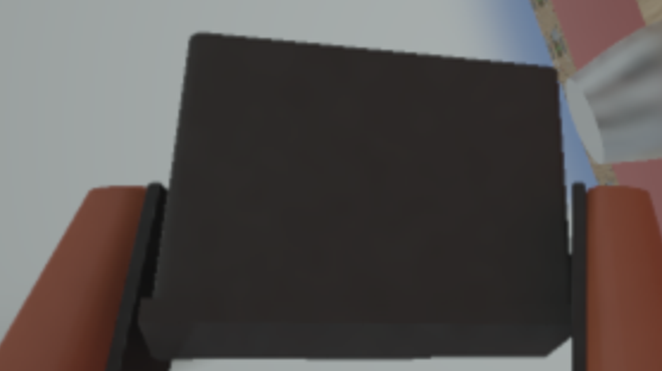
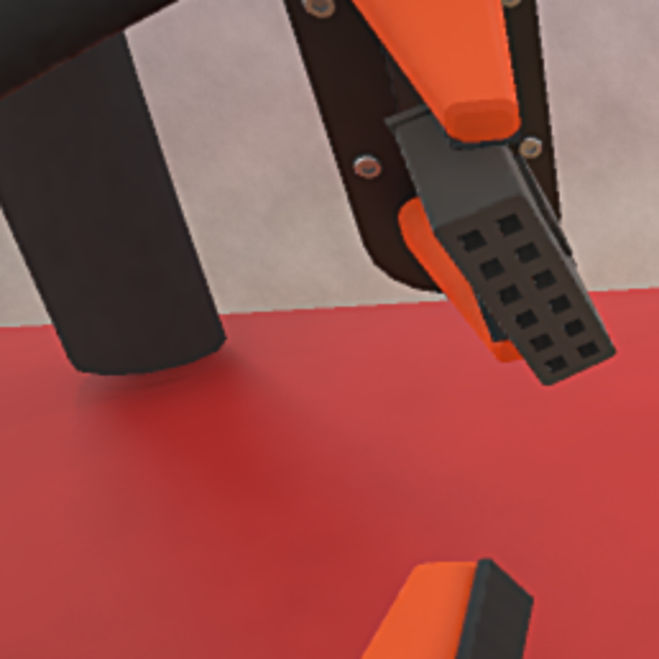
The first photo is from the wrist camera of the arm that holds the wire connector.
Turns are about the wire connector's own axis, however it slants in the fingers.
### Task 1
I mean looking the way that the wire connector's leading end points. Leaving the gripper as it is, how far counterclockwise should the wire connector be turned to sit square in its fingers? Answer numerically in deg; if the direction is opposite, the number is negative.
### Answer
18
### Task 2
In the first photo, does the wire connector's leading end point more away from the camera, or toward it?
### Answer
Away
